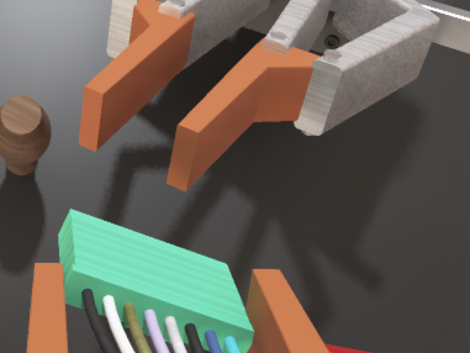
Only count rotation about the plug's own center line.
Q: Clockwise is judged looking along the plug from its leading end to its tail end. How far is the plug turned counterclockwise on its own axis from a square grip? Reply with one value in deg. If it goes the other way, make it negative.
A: 20
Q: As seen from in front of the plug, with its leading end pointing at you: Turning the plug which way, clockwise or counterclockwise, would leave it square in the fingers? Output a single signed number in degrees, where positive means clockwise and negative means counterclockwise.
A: 20
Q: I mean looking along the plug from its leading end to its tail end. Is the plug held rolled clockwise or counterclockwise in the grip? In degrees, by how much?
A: Counterclockwise, 20°
